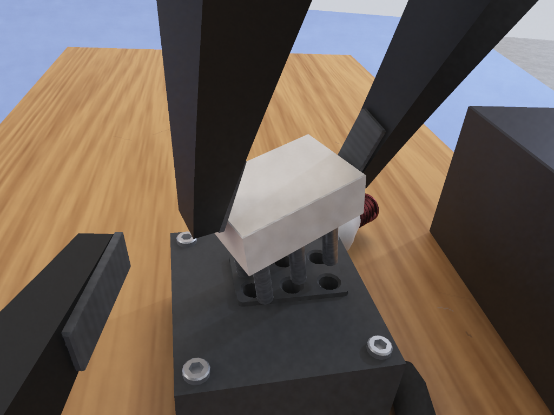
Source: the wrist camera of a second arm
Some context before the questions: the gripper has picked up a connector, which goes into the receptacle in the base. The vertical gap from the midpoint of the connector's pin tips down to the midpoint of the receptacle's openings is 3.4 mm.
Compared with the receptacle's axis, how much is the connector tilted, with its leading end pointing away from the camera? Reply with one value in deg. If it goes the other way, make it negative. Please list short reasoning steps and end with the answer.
If it were straight, the connector would be seen about 49° from end-on
It's seen about 40° from end-on
Its top leans 49 - 40 = 9° nearer to the camera, so its leading end points further from the camera
Answer: 9
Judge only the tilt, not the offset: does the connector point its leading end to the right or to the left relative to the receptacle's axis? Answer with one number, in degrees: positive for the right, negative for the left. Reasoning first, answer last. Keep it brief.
Leading end at (287, 266)
30 mm back along its center line: (280, 193)
If it were straight, that would be at (296, 183)
The difference has a component of 14.5 px to the left
At about 3.69 px/mm, that's 14.5 / 3.69 = 3.9 mm
Its top leans asin(3.9 / 30) = 7° that way, so its leading end points to the right
Answer: 7
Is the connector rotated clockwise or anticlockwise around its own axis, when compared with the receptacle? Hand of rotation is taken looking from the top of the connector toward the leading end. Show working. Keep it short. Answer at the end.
Across its leading end, its midline runs from (250, 287) to (322, 246)
Matched to the receptacle, that would run from (244, 275) to (329, 257)
So it's rolled about 21° anticlockwise
Answer: Anticlockwise
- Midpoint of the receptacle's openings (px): (287, 271)
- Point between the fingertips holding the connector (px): (280, 200)
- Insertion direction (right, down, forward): [-0.07, 0.84, 0.54]
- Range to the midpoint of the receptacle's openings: 14.5 cm
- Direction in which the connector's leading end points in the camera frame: [0.08, 0.75, 0.66]
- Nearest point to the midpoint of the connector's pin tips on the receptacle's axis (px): (288, 263)
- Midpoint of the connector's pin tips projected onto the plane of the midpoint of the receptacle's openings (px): (286, 274)
